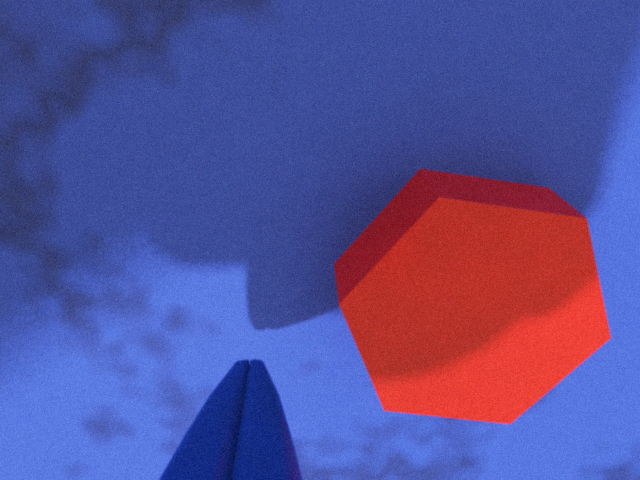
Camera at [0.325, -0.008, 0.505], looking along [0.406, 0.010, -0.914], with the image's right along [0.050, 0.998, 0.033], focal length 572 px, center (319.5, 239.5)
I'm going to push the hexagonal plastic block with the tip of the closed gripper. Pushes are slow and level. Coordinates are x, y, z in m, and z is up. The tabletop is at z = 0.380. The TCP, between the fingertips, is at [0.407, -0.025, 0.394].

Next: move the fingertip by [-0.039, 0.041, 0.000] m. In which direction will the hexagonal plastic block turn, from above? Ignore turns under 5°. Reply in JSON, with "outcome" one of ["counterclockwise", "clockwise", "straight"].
{"outcome": "clockwise"}

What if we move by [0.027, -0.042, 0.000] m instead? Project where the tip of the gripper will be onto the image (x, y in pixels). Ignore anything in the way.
[98, 465]

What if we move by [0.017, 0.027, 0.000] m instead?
[366, 418]

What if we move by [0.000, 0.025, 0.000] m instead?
[356, 360]
